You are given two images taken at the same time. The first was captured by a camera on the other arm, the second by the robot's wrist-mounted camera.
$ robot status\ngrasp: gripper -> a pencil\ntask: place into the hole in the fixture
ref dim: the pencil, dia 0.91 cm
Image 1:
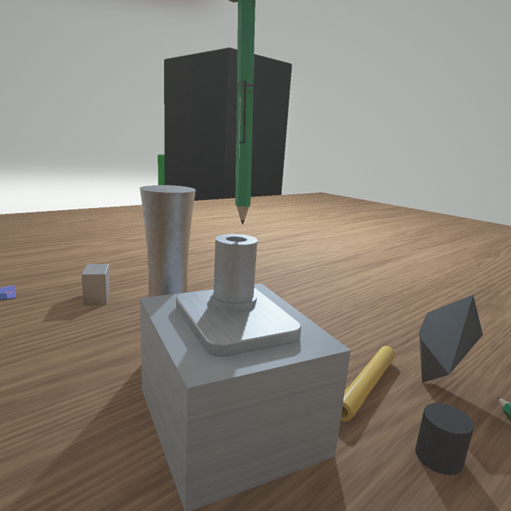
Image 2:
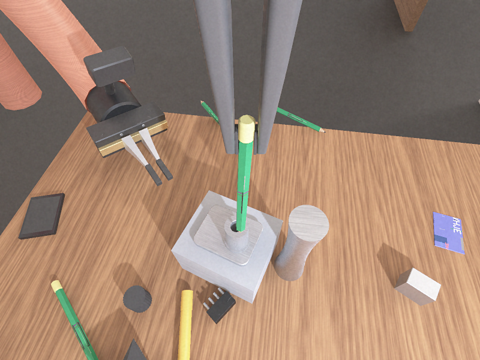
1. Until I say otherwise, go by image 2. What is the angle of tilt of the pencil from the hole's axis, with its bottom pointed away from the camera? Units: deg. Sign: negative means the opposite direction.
-1
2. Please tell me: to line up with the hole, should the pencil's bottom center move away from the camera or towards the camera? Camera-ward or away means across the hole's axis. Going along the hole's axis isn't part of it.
away
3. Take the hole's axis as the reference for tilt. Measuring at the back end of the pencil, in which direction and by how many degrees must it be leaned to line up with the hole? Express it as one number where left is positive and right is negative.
+2°
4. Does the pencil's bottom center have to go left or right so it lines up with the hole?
left
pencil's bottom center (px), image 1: (242, 224)
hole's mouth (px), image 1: (236, 239)
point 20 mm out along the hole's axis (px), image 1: (238, 204)
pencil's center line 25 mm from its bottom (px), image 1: (243, 182)
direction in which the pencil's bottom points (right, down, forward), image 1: [-0.03, 0.96, 0.28]
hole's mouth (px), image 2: (236, 226)
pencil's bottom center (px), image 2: (240, 232)
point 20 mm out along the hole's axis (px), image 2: (235, 217)
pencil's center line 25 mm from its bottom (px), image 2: (240, 220)
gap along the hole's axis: 6.9 mm
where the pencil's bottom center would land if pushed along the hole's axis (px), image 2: (240, 235)
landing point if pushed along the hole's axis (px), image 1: (241, 235)
